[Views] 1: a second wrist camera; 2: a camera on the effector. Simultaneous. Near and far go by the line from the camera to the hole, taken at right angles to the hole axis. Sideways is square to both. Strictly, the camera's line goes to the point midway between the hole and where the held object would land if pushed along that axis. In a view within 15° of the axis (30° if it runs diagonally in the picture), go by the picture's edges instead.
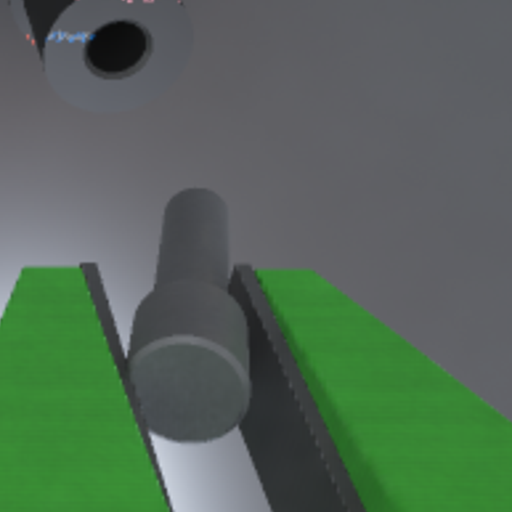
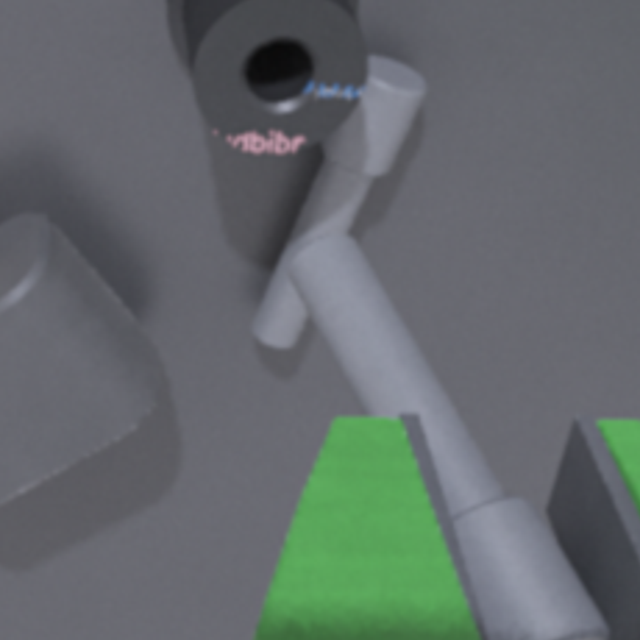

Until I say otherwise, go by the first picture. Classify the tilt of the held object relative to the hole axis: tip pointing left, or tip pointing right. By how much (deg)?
8 degrees right
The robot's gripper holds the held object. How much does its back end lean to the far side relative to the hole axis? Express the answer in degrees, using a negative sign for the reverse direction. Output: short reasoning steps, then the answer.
If it were straight, the held object would be seen about 41° from end-on
It's seen about 19° from end-on
Its back end leans 41 - 19 = 22° to the near side, so its tip points to the far side
=> -22
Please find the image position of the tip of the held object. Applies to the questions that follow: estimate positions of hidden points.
x=196, y=215
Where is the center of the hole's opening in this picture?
x=118, y=50
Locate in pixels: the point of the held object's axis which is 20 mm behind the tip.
x=192, y=281
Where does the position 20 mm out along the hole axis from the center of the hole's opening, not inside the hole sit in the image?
x=151, y=127
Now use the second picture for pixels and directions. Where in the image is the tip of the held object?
x=320, y=256
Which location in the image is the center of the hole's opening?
x=280, y=75
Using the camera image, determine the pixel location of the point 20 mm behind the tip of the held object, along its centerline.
x=414, y=420
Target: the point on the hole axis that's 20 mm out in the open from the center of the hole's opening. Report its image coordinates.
x=302, y=156
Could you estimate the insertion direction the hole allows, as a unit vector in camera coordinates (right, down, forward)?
[0.01, -0.62, 0.79]
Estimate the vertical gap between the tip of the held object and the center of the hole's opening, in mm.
39.1
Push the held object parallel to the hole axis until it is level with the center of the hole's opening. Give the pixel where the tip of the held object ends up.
x=274, y=77
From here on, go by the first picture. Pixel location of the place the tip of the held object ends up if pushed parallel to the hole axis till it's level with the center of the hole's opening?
x=123, y=48
